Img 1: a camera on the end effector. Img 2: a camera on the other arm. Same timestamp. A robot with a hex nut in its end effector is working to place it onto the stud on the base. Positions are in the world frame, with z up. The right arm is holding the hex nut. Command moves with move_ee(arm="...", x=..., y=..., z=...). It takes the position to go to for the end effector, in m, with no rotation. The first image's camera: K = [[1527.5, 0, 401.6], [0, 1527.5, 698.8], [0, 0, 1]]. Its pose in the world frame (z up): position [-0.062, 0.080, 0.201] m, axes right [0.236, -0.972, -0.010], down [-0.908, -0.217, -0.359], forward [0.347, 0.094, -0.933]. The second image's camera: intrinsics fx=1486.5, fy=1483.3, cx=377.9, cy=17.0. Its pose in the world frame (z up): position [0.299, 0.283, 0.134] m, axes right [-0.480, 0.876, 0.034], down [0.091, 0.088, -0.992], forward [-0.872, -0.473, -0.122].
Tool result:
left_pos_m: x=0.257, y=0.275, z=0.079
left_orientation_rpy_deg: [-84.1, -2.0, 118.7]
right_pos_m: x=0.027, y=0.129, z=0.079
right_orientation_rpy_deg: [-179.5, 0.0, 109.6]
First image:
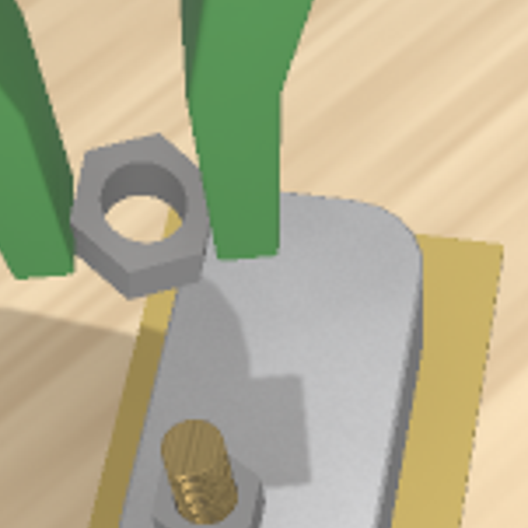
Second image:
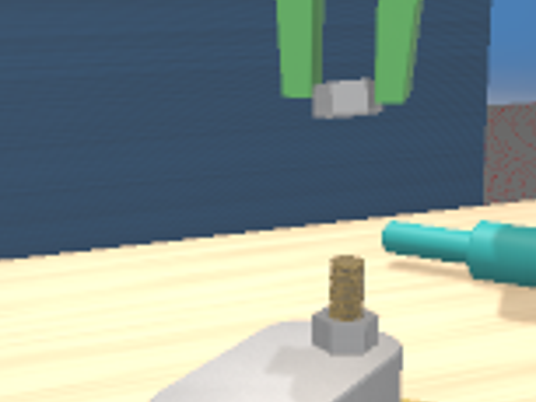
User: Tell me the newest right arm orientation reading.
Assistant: [-179.5, 0.0, 109.6]
